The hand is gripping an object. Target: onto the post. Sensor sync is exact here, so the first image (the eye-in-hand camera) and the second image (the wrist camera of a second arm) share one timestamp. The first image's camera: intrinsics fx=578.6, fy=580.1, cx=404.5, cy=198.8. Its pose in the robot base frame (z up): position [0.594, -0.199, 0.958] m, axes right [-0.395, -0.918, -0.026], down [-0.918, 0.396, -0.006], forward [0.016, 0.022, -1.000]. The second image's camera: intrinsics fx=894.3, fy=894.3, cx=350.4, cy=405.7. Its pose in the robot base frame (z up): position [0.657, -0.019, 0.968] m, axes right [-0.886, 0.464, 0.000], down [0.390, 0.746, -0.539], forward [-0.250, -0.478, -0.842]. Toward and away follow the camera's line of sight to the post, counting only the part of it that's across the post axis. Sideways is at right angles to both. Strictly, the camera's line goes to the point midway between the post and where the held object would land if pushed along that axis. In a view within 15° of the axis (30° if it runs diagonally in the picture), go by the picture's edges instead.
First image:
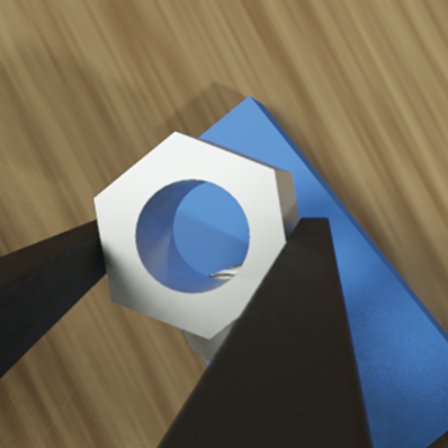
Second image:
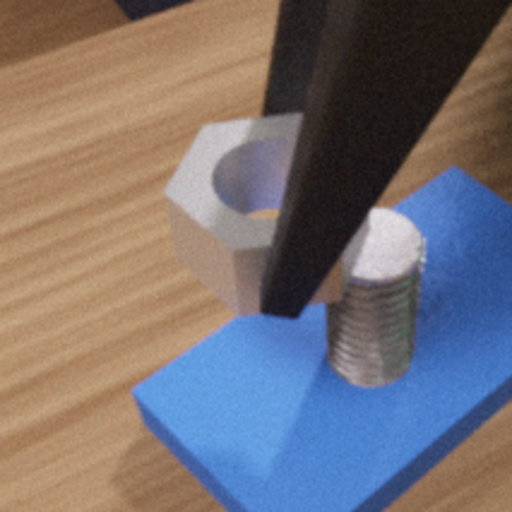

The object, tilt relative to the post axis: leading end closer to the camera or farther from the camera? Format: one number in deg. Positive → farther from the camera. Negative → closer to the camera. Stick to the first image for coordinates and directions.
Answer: +0.9
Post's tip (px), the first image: (225, 320)
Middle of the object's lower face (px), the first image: (222, 229)
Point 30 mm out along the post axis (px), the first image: (173, 351)
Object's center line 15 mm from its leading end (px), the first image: (201, 234)
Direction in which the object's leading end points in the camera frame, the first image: [0.00, -0.02, 1.00]
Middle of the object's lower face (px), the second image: (274, 246)
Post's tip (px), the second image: (373, 242)
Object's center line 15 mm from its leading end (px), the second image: (271, 196)
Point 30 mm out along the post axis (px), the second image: (376, 139)
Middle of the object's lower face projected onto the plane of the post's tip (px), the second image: (275, 249)
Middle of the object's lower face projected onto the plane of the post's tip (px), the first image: (224, 229)

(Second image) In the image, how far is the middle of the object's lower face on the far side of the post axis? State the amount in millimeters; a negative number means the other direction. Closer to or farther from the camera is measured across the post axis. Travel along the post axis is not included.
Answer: -1.1
